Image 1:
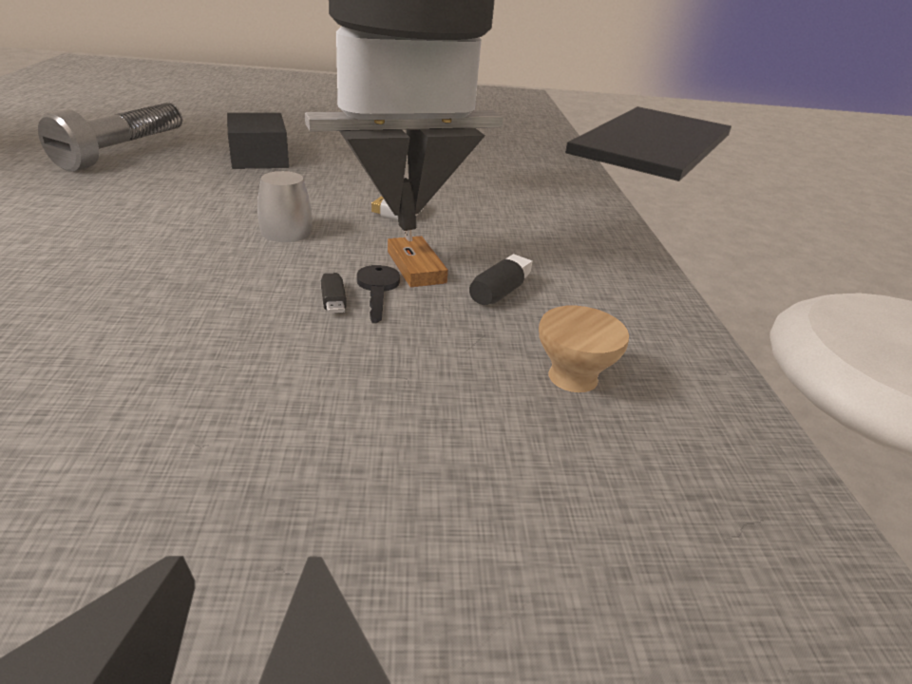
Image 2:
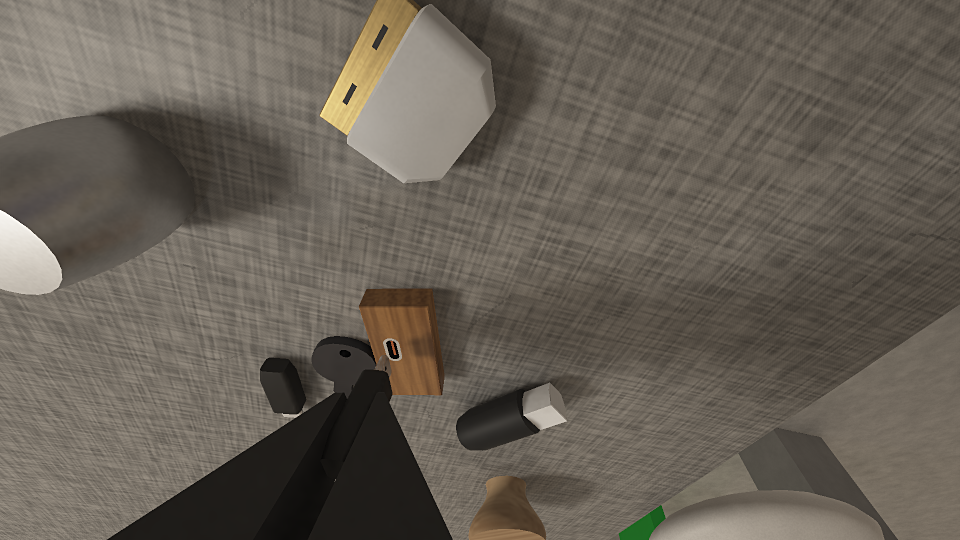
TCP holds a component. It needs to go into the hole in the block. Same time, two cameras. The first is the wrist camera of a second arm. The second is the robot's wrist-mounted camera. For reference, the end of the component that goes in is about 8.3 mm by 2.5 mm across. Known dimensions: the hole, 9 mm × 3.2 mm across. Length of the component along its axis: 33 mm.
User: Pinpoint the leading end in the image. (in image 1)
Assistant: [408, 239]
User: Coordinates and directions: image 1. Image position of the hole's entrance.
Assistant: [409, 251]
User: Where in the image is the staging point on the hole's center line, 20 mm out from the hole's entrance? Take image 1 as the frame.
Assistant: [410, 217]
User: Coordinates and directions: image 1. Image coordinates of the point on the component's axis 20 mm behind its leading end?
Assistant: [405, 203]
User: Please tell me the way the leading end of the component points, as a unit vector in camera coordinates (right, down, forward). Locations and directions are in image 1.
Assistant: [0.05, 0.85, 0.52]
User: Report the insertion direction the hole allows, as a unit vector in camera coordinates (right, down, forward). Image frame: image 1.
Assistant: [-0.08, 0.83, 0.55]
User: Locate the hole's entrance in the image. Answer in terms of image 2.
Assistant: [392, 349]
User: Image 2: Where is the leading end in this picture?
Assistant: [386, 364]
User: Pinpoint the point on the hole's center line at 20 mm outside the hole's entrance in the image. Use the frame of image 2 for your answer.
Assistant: [376, 405]
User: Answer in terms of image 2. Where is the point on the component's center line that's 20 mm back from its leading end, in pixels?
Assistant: [359, 421]
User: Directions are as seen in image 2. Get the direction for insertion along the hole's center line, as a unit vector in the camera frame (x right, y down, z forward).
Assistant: [0.02, -0.60, 0.80]
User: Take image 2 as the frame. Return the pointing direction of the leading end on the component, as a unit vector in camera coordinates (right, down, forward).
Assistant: [0.13, -0.53, 0.84]
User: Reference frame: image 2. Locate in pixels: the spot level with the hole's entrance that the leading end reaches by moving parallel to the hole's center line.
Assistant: [391, 347]
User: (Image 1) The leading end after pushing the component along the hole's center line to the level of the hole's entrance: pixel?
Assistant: [408, 250]
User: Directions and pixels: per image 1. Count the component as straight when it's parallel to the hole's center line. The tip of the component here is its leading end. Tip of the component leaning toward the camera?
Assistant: Yes
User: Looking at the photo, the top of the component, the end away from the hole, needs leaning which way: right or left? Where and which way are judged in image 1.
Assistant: right
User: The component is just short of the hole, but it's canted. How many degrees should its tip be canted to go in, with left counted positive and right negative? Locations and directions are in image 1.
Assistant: +7°
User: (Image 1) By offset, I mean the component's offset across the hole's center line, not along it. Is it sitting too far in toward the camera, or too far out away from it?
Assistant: Too far out away from it
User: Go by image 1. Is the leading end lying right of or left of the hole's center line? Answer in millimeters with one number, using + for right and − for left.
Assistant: -0.6
